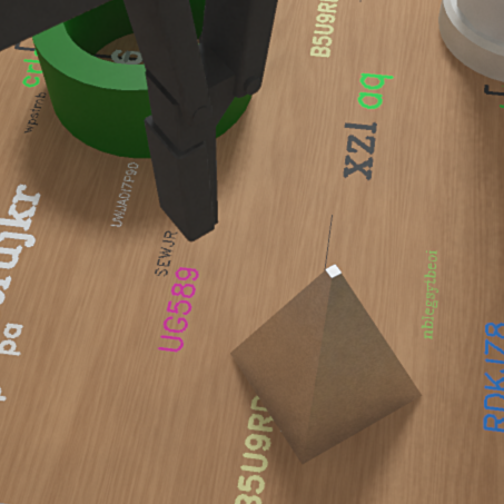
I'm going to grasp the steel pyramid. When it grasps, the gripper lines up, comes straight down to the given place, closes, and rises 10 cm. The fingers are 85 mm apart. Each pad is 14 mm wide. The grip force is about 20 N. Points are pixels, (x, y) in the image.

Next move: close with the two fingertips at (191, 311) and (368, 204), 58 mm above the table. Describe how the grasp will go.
The fingers miss it, and close on air.
